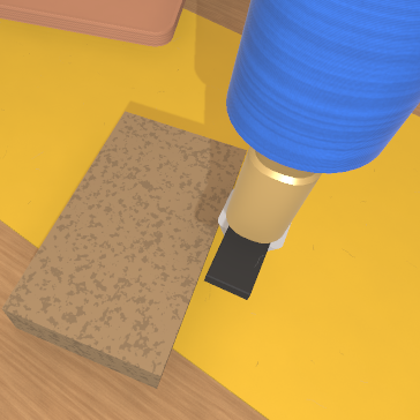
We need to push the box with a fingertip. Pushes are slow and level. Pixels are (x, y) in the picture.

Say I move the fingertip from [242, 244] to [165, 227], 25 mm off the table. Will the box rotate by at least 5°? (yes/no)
no

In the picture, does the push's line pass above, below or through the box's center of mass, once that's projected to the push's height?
Through it

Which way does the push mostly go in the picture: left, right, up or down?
left
